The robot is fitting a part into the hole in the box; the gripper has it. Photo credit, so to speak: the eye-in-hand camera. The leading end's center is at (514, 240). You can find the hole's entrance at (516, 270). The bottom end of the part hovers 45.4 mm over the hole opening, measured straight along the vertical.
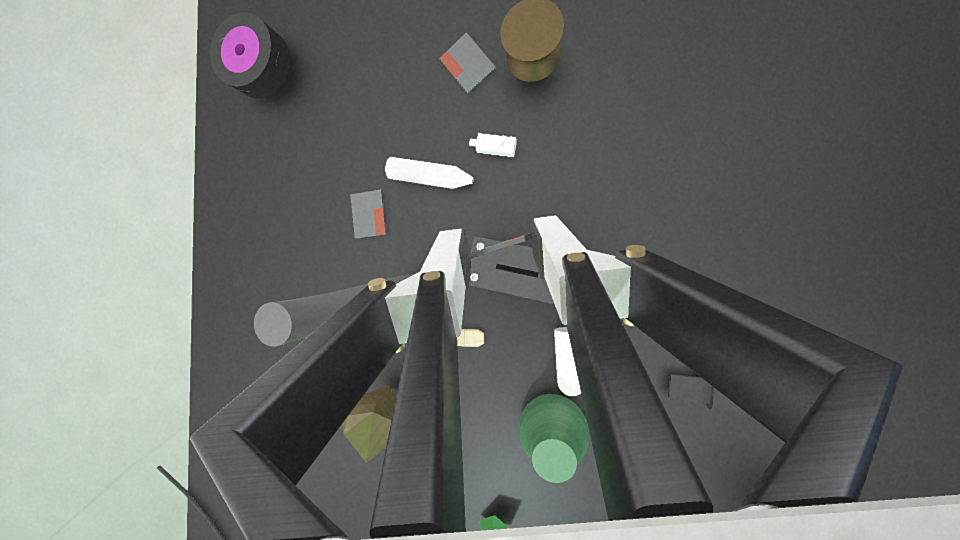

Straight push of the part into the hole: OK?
No. Swing the part's back end 8 degrees to the right and 9 degrees toward the top of the picture, pivoting on its leading end. Roll it 28 degrees clockwise, as seen from its back end. Shift the part 0.0031 m to the left and 0.0143 m toward the bottom of the picture. Then push it straight in.

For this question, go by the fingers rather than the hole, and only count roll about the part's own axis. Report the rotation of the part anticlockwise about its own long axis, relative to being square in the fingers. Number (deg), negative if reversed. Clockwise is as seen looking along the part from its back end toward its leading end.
11
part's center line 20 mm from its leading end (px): (502, 245)
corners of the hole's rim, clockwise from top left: (496, 263), (538, 272), (537, 277), (495, 268)
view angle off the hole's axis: 5 degrees
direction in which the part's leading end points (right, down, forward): [0.33, -0.17, 0.93]
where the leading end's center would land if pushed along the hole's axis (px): (522, 246)
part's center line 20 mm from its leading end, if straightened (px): (509, 236)
